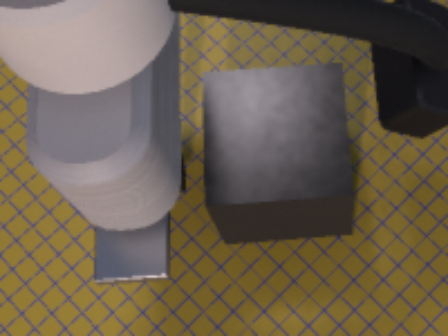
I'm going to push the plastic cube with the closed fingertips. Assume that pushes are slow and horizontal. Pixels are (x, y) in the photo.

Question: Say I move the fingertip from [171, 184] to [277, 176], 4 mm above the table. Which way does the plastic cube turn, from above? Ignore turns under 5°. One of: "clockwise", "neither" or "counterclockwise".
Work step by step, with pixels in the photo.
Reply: In the photo, it goes mostly right.
The center of mass is at [281, 157]. Projected to the push's height, it's at [285, 176].
The push's line passes through the center of mass.
Pushing right, through the center of mass, slides it with almost no turn.
Answer: neither
